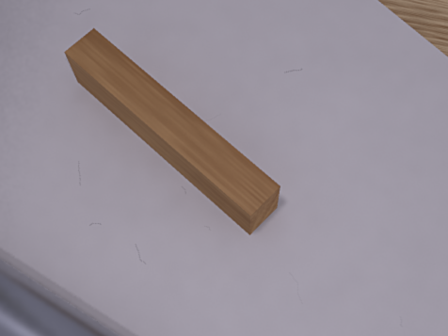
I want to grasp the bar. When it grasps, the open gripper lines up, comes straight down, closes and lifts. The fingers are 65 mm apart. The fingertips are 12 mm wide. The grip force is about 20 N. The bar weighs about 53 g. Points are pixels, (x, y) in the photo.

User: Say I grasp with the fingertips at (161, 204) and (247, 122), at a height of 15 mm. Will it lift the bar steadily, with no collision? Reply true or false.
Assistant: true
